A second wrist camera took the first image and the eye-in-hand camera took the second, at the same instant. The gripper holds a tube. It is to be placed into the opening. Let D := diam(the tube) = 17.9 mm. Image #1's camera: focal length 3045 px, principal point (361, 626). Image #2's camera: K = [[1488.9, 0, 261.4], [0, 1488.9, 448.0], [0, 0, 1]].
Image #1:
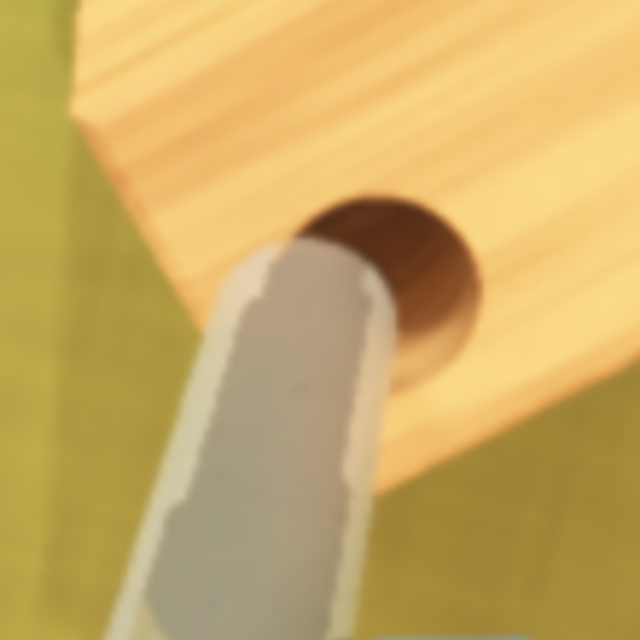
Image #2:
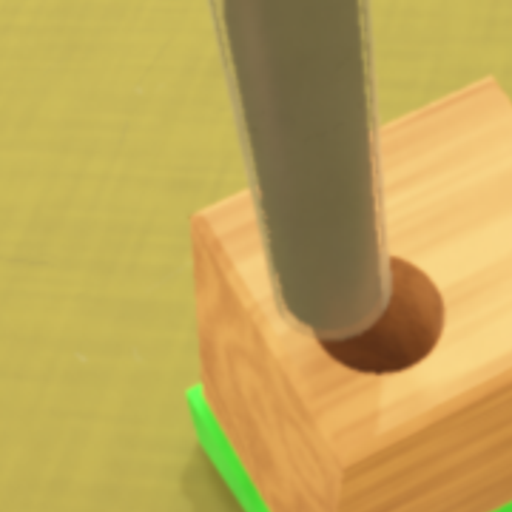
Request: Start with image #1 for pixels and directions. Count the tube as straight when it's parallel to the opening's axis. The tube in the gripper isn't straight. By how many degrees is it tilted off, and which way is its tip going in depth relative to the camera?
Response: 3°, tip away from the camera
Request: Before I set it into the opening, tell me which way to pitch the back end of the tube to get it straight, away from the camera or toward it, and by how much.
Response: Away from the camera by 3°
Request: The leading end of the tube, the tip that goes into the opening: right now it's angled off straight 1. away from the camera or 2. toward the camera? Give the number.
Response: 1
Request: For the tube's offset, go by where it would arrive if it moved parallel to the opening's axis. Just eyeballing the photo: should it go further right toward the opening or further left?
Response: It should go further right.
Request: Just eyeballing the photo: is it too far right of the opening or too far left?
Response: It's too far left.
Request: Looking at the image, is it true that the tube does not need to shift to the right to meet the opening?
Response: No
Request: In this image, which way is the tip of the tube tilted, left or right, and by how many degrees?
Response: Right, 7 degrees
